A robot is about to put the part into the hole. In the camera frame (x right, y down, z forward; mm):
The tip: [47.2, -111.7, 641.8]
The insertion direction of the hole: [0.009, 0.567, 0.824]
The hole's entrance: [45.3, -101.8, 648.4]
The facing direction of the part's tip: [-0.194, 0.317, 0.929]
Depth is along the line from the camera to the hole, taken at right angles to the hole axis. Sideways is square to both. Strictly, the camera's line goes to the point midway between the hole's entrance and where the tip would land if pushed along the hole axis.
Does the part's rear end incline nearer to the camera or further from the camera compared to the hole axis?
nearer
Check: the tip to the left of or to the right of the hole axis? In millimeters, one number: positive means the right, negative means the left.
2
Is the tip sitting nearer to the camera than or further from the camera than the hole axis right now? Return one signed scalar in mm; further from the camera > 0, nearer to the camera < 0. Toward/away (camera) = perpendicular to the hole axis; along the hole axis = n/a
5
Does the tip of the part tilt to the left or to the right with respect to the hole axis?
left
